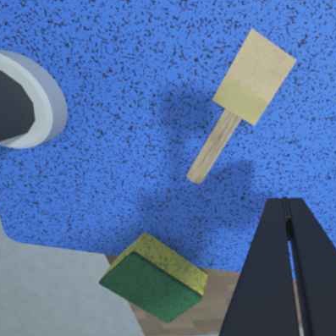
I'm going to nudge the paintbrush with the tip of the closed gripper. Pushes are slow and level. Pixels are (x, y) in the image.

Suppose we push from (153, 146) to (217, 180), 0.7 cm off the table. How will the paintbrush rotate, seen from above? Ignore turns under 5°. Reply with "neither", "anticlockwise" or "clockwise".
anticlockwise
